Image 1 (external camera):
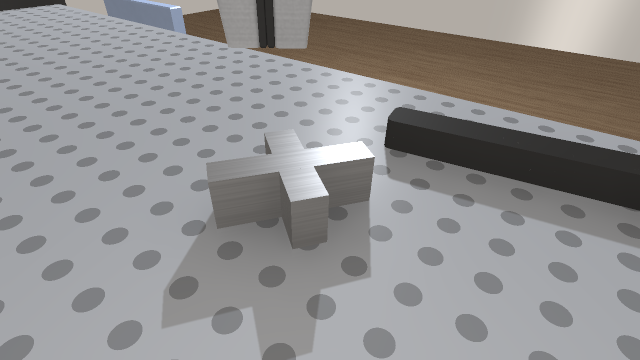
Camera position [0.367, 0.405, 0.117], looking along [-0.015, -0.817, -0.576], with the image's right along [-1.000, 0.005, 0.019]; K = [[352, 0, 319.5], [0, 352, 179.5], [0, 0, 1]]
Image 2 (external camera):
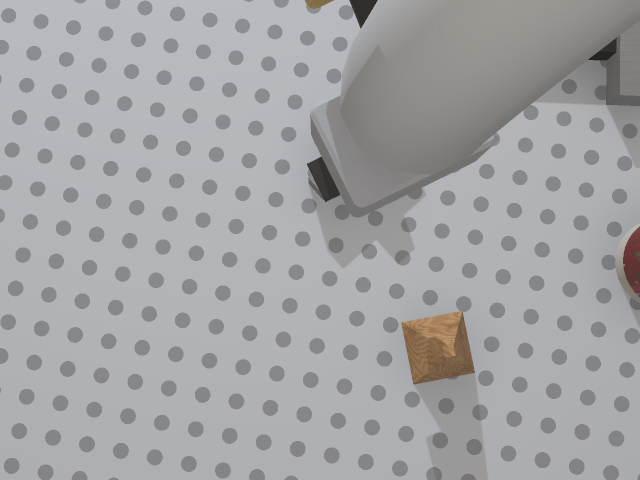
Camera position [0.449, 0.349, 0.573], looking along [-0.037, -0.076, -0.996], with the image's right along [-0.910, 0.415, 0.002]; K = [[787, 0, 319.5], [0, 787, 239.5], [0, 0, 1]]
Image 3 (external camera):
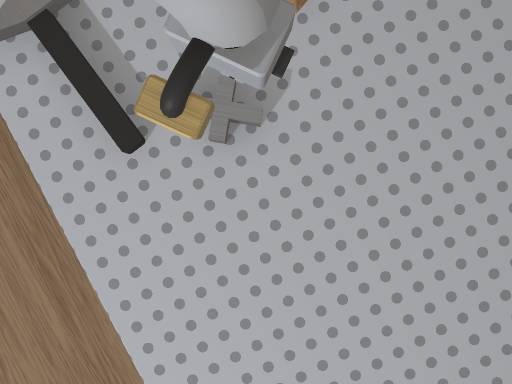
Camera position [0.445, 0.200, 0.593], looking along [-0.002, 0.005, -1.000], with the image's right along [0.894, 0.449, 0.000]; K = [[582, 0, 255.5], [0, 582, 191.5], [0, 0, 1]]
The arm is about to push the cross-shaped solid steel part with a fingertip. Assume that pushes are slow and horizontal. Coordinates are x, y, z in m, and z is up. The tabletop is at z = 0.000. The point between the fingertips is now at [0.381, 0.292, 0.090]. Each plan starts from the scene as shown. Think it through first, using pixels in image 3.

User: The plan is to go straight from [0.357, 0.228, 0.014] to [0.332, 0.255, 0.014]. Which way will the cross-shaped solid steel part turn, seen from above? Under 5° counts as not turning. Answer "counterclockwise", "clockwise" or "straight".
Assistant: Center of mass: [222, 110]
Path: [188, 130] to [178, 95]
Looking along the push, its line passes 0.038 m left of the center of mass.
Pushing on the left turns it clockwise.
Answer: clockwise

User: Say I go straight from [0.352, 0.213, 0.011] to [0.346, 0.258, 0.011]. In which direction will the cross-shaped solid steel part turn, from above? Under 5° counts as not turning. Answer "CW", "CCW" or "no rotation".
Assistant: Center of mass: [222, 110]
Path: [178, 142] to [192, 99]
Looking along the push, its line passes 0.032 m left of the center of mass.
Pushing on the left turns it clockwise.
Answer: CW
